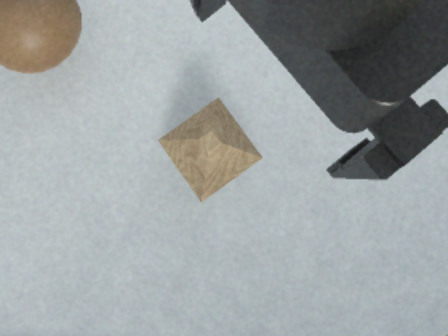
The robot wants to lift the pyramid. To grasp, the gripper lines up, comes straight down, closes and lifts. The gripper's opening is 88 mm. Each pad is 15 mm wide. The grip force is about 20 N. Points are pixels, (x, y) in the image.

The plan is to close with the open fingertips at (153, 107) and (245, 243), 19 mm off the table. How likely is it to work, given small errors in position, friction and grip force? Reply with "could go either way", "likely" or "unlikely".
likely
